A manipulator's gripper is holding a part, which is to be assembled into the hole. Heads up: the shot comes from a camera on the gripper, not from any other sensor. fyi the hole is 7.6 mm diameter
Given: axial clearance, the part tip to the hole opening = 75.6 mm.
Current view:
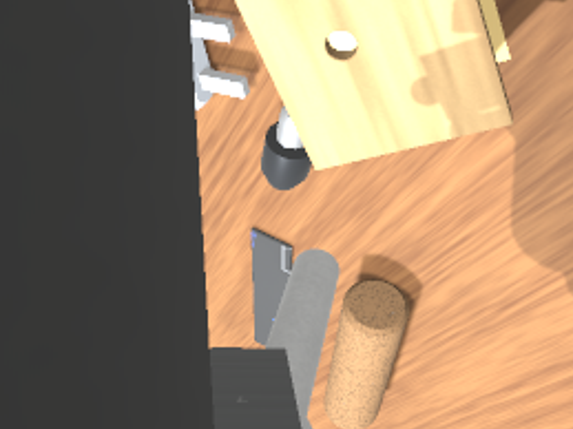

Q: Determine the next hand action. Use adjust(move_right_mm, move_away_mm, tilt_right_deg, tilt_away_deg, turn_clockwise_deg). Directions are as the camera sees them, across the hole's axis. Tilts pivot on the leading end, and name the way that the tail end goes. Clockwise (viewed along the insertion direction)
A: adjust(-6.2, 1.8, 2, 13, 0)

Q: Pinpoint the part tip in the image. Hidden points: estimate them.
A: (317, 267)

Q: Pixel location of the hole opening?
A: (341, 46)

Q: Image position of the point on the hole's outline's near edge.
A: (344, 31)

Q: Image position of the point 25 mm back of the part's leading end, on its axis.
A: (290, 361)

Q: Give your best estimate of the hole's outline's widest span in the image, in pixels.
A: 32 px

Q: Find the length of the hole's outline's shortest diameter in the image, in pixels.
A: 29 px

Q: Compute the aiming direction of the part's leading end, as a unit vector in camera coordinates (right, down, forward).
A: [0.13, -0.42, 0.90]

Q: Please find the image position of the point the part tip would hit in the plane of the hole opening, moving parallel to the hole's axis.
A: (368, 46)
